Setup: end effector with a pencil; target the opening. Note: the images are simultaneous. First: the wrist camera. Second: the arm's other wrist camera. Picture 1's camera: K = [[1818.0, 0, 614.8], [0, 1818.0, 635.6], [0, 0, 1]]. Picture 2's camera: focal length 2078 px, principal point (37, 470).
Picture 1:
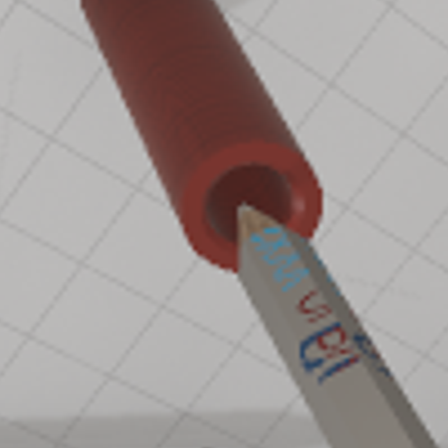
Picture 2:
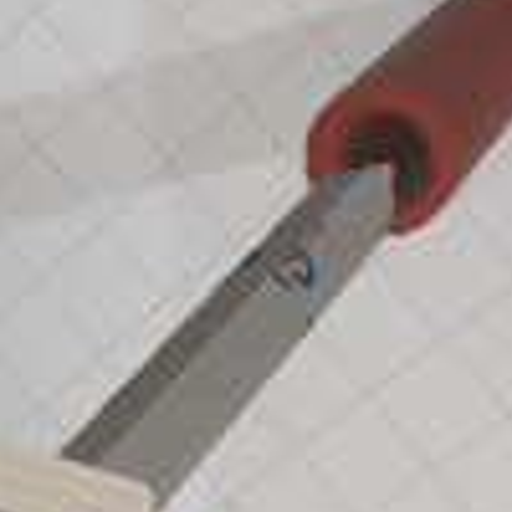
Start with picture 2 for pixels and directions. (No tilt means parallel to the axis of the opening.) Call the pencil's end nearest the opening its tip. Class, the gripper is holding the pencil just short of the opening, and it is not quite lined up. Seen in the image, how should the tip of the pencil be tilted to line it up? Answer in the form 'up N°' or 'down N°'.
down 2°
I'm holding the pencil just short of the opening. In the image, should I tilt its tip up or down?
Down
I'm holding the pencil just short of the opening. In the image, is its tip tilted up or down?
Up
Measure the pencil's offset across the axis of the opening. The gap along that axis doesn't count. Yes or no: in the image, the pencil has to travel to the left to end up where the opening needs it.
Yes
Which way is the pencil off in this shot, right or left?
It's off to the right.
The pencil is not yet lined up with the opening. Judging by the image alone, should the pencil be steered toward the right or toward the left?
Toward the left
